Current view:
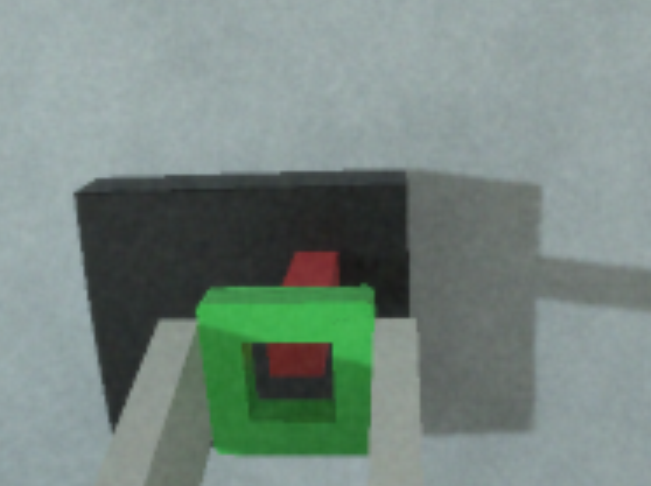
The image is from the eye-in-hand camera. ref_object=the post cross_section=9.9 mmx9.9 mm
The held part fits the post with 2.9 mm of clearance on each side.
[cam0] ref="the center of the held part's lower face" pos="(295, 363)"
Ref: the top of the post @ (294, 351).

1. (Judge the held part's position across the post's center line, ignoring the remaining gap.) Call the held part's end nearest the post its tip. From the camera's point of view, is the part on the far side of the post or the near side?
The far side
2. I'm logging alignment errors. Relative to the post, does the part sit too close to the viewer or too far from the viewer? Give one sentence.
It sits too far from the viewer.
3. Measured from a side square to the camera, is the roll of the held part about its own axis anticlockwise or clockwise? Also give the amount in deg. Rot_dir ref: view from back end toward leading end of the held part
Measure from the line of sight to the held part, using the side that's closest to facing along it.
anticlockwise, 18°
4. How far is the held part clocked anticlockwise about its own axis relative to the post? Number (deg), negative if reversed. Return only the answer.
0
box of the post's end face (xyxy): [265, 326, 322, 375]
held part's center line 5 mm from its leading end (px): (291, 375)
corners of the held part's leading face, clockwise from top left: (206, 287), (374, 284), (380, 433), (223, 432)
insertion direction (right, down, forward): [0.01, -0.24, 0.97]
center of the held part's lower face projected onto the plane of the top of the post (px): (295, 362)
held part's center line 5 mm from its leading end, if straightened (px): (291, 375)
